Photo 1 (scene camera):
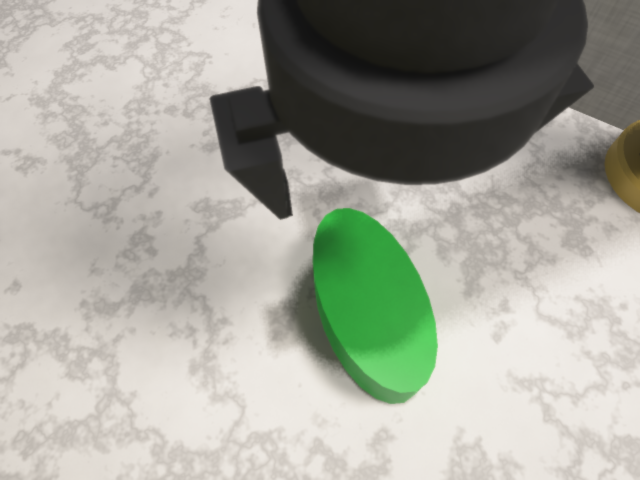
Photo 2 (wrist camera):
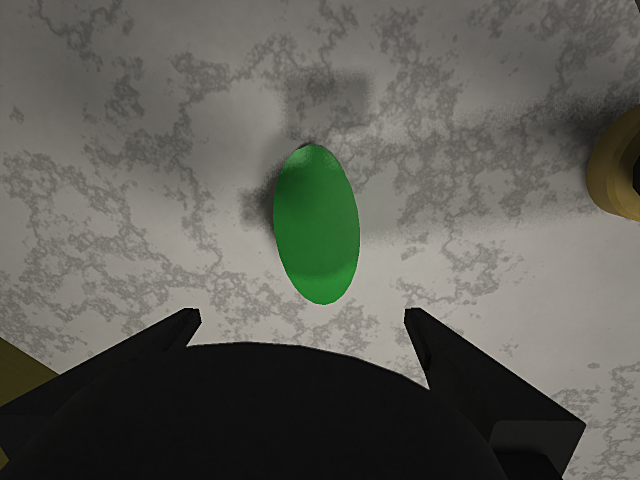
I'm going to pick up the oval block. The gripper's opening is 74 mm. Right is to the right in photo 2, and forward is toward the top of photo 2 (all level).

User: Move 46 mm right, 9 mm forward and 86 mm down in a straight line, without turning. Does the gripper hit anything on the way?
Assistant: No
